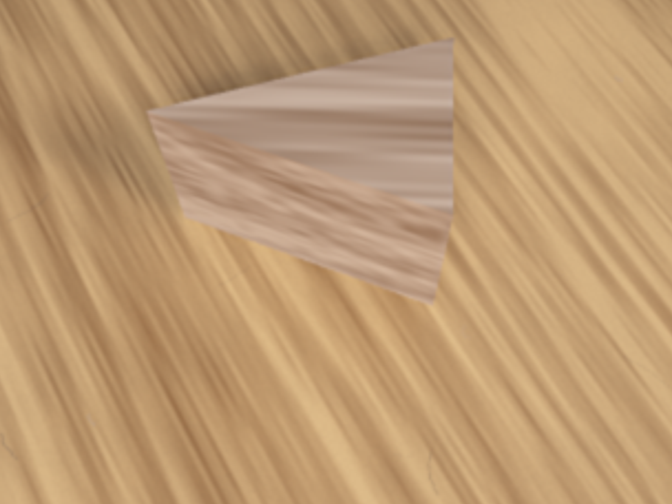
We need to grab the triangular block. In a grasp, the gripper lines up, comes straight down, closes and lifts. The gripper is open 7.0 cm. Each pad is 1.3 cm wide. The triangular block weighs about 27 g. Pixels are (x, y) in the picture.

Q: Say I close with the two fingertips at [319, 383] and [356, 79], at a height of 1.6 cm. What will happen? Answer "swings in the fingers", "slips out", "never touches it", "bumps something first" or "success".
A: success
